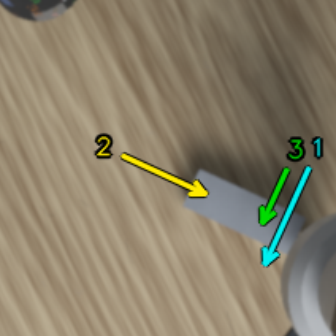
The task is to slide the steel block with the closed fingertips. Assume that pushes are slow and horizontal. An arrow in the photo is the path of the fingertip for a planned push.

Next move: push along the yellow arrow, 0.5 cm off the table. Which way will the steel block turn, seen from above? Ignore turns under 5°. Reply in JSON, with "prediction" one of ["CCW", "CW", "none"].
{"prediction": "none"}
